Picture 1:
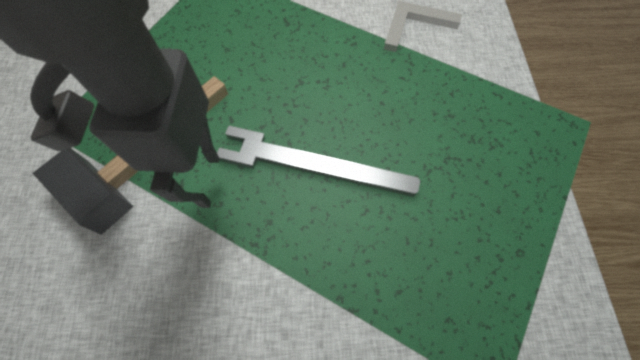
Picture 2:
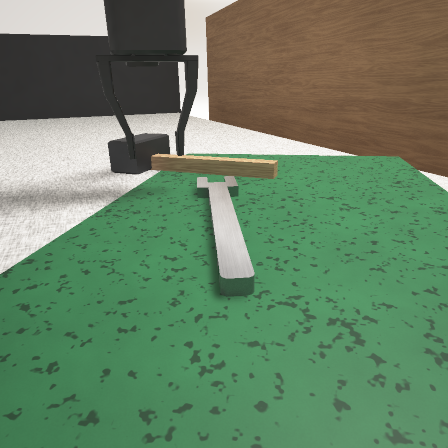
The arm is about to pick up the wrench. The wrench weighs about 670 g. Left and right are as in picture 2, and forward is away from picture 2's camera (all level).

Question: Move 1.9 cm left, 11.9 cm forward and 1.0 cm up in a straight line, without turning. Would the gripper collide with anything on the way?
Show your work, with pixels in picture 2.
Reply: Path of the gripper's tip: (157, 156) to (157, 135)
Height above the table: 4.5 cm to 5.5 cm
Nothing is in the way.
Answer: No.
